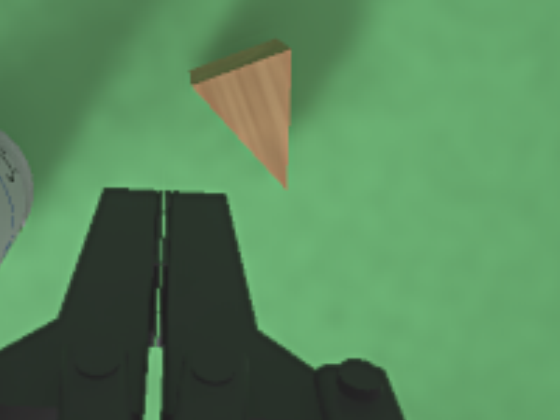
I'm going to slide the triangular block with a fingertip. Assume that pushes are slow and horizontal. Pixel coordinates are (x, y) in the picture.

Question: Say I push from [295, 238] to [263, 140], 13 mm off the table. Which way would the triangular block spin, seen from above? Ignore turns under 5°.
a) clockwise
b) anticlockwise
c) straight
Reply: c
